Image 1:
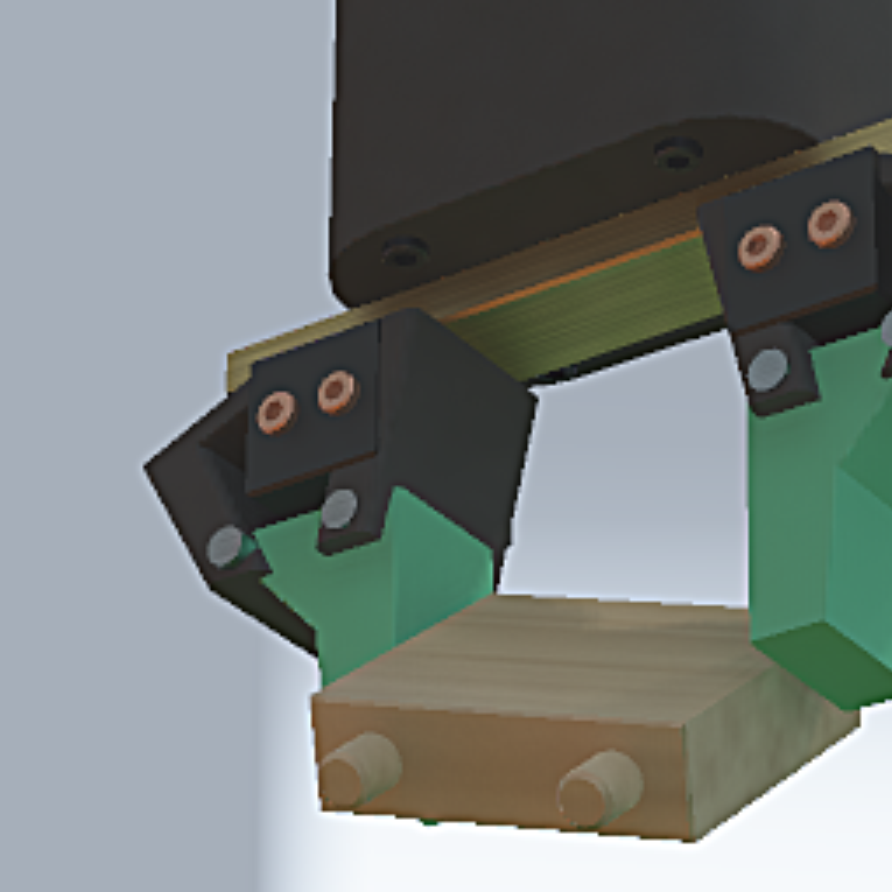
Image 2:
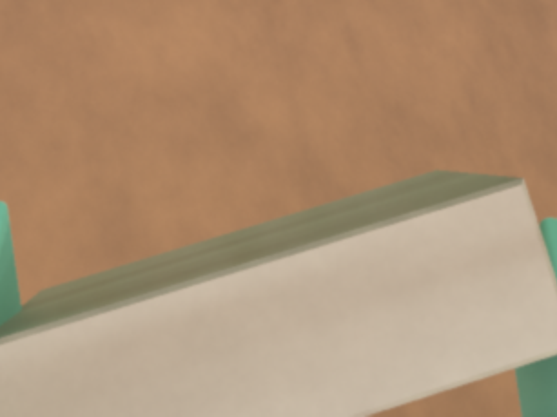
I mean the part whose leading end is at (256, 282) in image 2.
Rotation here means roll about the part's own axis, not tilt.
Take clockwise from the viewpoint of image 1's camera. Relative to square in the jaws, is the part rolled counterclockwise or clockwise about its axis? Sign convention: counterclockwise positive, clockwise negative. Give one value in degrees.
-18
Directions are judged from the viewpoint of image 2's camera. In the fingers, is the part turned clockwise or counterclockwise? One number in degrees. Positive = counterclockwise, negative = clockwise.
+18
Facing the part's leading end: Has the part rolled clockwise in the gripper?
yes
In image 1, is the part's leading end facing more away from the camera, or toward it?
toward
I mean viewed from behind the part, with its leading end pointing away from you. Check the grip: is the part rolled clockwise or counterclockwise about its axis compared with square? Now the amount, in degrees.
counterclockwise, 18°
